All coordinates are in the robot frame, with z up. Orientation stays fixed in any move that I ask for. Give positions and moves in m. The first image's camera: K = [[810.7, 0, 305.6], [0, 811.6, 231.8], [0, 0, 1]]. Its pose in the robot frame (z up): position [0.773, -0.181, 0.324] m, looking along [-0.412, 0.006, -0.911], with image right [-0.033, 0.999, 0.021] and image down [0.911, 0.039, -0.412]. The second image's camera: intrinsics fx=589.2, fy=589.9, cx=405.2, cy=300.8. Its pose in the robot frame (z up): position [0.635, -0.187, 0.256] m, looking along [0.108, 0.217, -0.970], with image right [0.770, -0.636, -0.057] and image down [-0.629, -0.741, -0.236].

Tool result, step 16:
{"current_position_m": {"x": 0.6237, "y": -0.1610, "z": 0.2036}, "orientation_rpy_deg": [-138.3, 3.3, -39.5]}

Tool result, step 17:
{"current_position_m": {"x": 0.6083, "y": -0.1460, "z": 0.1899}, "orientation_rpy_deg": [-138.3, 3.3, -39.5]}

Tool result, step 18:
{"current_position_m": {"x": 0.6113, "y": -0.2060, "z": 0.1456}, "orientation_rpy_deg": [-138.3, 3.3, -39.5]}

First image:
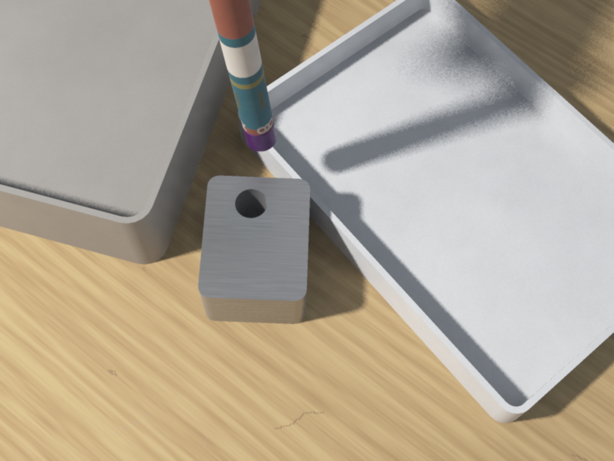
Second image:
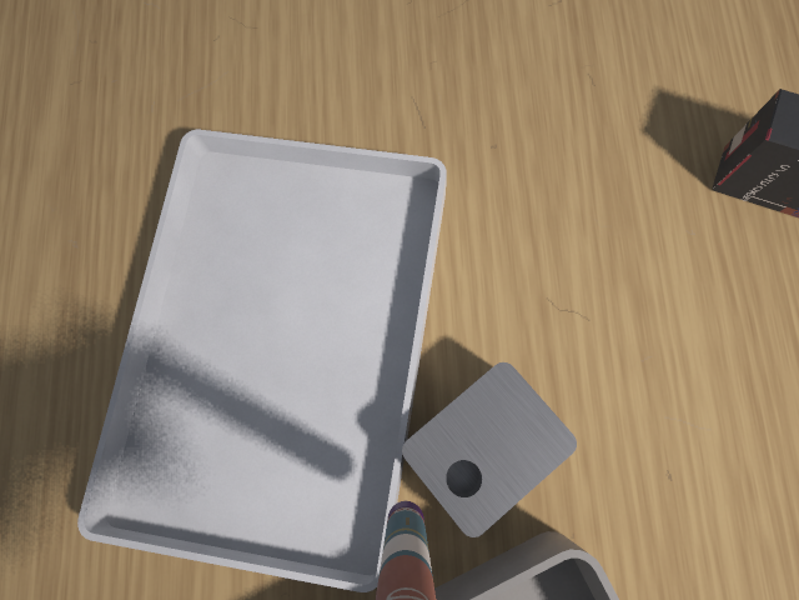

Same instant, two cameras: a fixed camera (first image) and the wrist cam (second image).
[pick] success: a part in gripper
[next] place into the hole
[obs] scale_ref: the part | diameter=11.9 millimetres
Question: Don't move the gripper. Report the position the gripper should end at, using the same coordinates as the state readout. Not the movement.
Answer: {"x": 0.6113, "y": -0.2060, "z": 0.1456}
